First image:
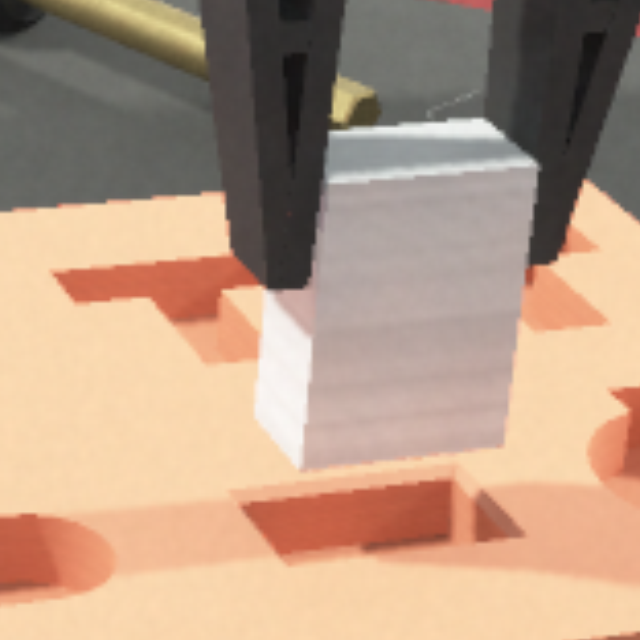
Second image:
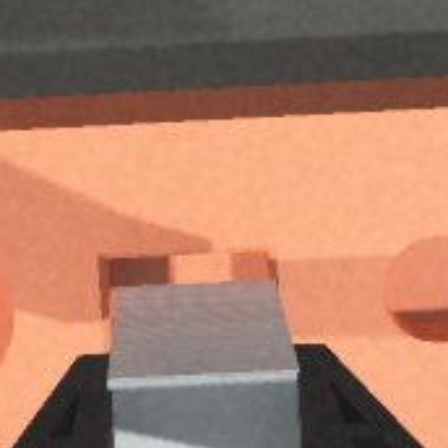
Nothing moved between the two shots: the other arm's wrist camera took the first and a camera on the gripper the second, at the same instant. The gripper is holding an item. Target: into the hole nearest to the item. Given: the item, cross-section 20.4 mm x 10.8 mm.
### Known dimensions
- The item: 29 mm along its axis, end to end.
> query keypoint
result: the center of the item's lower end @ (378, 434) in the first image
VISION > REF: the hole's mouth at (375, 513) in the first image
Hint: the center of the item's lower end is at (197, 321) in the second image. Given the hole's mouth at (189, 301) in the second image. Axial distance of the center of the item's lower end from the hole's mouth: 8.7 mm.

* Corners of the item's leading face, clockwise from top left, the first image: (253, 419), (452, 397), (503, 449), (299, 474)
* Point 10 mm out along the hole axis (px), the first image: (386, 418)
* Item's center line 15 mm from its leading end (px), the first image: (393, 288)
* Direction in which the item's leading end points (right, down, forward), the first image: [-0.05, 0.92, 0.38]
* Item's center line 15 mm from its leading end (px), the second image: (201, 369)
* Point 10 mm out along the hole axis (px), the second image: (191, 329)
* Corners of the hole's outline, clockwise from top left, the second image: (105, 261), (269, 253), (273, 341), (110, 349)
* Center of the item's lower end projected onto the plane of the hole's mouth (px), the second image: (195, 298)
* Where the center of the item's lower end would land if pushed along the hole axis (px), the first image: (369, 516)
